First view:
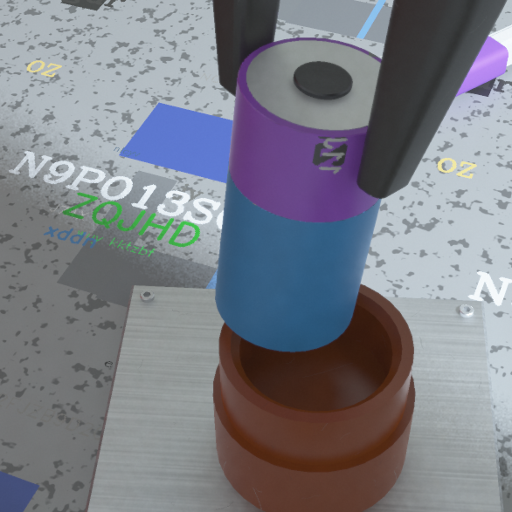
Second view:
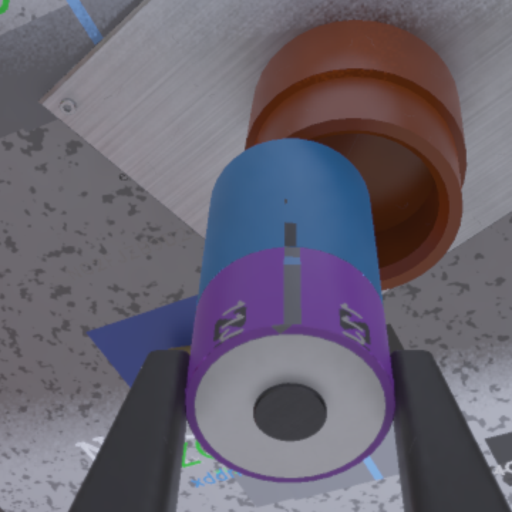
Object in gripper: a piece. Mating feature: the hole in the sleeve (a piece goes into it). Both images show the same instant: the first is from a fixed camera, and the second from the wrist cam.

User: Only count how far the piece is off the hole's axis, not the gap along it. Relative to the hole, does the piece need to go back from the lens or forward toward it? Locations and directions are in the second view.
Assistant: Back from the lens, 1.8 mm.

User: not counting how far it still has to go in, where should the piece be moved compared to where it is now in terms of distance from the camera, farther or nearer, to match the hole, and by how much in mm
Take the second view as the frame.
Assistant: farther, 1.8 mm

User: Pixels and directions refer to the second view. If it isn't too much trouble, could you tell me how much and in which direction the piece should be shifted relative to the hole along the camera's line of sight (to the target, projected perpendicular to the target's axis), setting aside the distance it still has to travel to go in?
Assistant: 1.8 mm away from the camera

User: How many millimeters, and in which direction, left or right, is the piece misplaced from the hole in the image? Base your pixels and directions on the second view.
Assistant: 13.1 mm, left

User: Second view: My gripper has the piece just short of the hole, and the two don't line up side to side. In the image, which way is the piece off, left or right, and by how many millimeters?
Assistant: Left, 13.1 mm

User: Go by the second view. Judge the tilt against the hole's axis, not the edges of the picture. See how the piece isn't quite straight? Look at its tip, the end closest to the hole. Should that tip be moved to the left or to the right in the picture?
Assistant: Right

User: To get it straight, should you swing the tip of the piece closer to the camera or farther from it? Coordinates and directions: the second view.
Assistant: closer

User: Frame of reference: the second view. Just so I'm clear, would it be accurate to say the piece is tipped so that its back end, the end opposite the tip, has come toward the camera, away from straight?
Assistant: Yes

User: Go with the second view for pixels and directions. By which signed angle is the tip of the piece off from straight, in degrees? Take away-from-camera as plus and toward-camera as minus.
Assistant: +6°
